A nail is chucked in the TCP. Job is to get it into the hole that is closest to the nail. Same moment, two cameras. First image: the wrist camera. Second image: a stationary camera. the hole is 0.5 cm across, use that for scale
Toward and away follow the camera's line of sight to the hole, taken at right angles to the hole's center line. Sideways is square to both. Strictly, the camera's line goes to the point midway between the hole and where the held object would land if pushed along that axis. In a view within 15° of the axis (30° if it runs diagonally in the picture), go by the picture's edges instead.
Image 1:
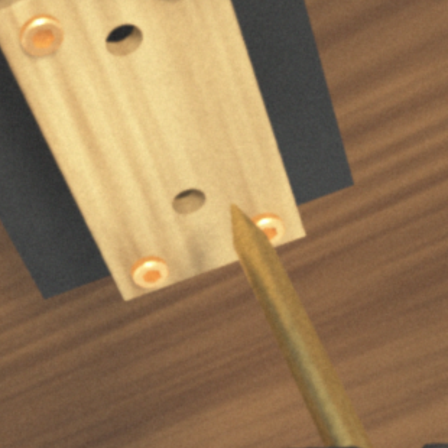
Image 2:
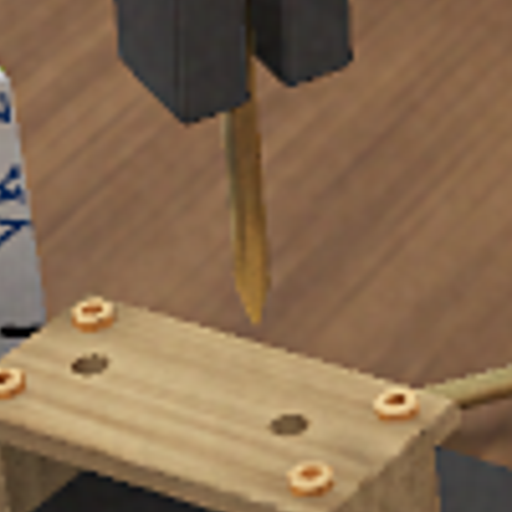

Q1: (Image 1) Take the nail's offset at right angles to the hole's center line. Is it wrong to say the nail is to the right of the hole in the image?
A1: No
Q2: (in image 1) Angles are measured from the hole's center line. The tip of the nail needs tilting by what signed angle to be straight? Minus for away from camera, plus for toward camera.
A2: -6°
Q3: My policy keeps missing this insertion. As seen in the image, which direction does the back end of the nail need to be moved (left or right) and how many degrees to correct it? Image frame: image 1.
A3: Right, 5 degrees
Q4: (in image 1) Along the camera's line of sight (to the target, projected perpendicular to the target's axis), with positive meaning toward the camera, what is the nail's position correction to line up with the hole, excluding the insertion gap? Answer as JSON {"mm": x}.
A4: {"mm": -6}
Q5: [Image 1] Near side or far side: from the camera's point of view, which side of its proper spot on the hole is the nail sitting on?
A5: Near side
